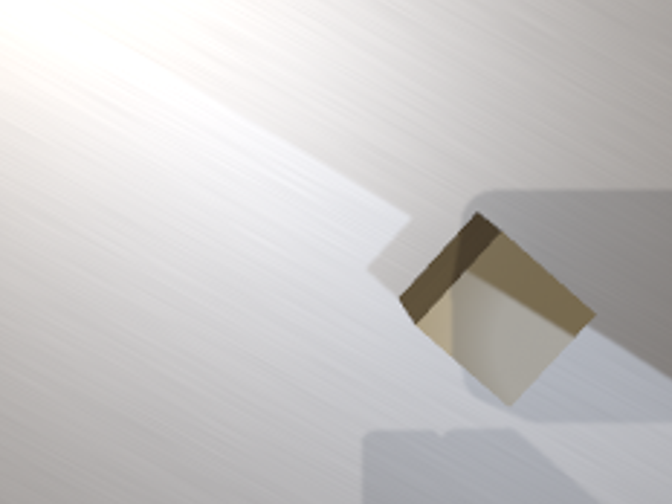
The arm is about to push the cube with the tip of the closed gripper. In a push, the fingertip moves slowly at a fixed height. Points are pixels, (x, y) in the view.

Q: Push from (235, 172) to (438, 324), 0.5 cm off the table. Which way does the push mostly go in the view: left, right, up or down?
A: right

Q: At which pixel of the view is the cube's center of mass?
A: (492, 306)

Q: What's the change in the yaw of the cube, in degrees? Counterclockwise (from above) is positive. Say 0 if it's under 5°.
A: 46
